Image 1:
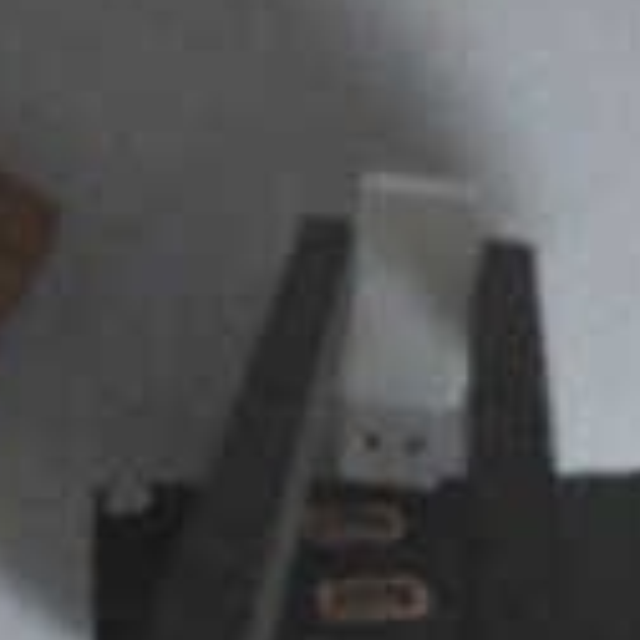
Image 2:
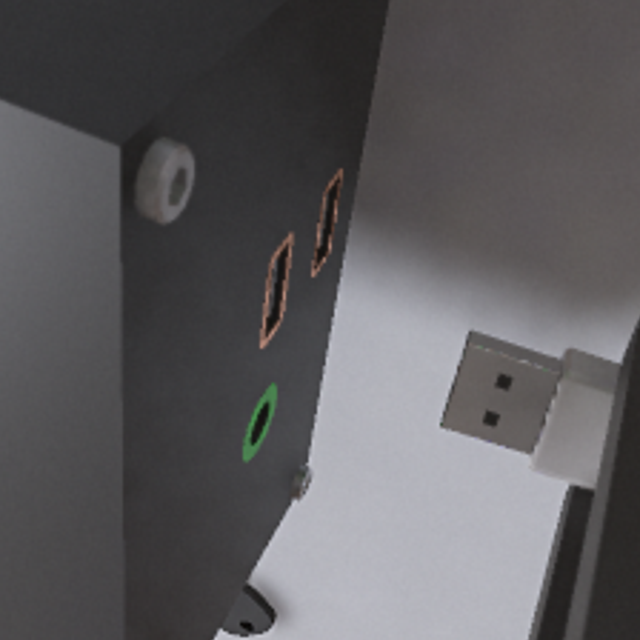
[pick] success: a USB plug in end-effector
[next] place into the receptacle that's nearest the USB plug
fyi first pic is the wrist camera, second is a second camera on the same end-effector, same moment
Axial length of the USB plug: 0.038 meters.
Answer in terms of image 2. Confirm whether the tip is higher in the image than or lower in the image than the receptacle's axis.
lower
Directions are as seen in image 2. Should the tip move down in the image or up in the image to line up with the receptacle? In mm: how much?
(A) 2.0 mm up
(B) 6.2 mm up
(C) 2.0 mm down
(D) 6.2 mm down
A
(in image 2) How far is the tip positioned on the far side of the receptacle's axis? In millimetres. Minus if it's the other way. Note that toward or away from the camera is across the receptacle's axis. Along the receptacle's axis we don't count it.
-4.2
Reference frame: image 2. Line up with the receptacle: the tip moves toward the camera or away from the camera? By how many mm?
away, 4.2 mm
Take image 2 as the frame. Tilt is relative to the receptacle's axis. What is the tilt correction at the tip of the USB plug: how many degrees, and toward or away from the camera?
6° away from the camera
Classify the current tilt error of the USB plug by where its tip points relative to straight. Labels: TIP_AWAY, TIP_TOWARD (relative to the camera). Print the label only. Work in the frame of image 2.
TIP_TOWARD
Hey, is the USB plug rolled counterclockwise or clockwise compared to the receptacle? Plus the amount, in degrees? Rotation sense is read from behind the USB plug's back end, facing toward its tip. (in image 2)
clockwise, 16°
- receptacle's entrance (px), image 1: (372, 598)
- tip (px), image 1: (389, 476)
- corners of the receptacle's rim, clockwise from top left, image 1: (325, 588), (412, 584), (420, 608), (331, 613)
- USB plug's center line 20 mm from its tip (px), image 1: (407, 328)
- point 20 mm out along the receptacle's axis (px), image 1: (388, 485)
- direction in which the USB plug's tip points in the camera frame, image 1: [-0.09, 0.91, 0.40]
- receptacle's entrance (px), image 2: (276, 292)
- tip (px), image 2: (454, 378)
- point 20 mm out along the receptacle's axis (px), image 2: (427, 350)
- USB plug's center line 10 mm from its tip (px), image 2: (531, 403)
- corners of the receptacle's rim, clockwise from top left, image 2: (289, 239), (279, 319), (262, 342), (272, 261)
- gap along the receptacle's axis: 24.7 mm
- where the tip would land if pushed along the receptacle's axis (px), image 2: (262, 304)
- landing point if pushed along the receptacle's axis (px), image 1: (370, 620)
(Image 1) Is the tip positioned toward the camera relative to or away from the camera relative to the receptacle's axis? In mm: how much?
toward, 4.7 mm
